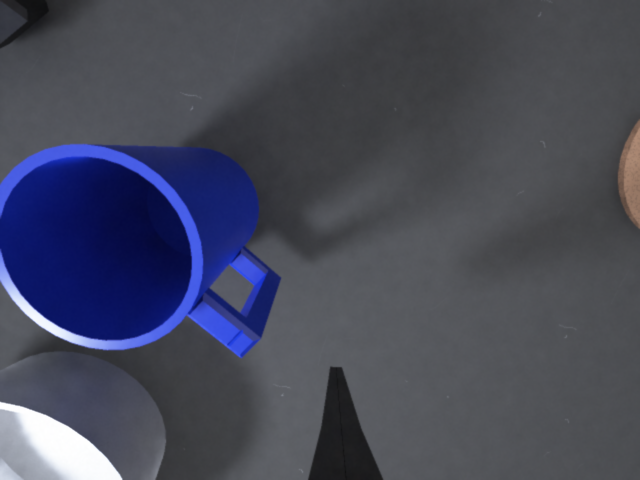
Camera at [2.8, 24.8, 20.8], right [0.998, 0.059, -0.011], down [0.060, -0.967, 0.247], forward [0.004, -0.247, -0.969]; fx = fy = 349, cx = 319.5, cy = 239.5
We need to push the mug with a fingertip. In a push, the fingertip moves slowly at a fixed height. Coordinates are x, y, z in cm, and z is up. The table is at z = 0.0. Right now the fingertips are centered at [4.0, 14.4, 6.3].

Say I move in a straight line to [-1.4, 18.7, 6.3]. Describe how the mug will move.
It slides along with almost no turn.

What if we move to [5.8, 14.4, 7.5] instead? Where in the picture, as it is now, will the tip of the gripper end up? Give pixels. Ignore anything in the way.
[376, 397]

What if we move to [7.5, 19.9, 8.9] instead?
[441, 296]

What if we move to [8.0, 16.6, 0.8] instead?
[398, 293]

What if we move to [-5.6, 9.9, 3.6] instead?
[163, 405]

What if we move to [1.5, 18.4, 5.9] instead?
[286, 293]

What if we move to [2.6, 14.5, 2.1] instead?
[309, 330]

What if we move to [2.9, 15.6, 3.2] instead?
[315, 322]
